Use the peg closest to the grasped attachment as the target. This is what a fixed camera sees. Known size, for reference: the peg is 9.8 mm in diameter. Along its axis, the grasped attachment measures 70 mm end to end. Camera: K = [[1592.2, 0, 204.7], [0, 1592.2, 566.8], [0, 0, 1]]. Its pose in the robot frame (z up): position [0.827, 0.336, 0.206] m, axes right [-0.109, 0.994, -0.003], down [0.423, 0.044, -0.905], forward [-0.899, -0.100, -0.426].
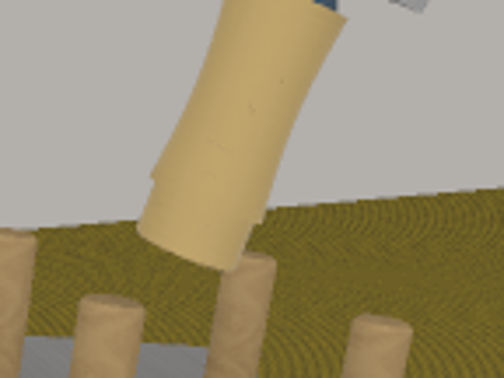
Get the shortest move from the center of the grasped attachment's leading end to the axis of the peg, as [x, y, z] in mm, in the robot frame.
[5.6, -8.5, 2.0]
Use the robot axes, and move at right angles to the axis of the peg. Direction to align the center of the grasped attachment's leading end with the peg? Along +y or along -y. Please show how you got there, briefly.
Move right ≈ -9.2 mm, along [-0.10, 0.98, -0.17]
Move farther from the camera ≈ -4.8 mm, along [-0.99, -0.11, -0.08]
y: -9.2 × 0.98 + -4.8 × -0.11 = -8.5 mm
So: -y
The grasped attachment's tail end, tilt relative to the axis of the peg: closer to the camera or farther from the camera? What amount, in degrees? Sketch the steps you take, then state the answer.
If it were straight, the grasped attachment would be seen about 81° from end-on
It's seen about 82° from end-on
Its tail end leans 82 - 81 = 1° farther from the camera, so its leading end points closer to the camera
So: 1° farther
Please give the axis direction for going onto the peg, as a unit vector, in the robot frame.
[0.10, -0.16, -0.98]
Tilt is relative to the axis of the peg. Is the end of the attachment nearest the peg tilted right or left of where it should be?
left
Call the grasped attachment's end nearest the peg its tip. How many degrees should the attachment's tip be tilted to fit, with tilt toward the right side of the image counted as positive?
13°
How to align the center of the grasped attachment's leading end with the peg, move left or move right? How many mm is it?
9.2 mm left
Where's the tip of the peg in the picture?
(113, 300)
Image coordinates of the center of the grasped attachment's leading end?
(184, 250)
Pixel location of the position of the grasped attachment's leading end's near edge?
(184, 259)
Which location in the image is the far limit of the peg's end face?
(115, 295)
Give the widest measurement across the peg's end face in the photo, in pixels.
56
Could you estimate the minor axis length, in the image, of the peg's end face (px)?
11
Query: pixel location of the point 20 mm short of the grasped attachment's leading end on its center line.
(237, 121)
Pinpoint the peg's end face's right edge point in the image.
(141, 305)
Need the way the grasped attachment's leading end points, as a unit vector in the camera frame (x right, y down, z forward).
[-0.38, 0.87, 0.31]
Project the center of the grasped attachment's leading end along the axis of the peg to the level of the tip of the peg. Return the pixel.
(175, 304)
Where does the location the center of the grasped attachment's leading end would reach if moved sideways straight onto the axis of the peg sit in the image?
(122, 245)
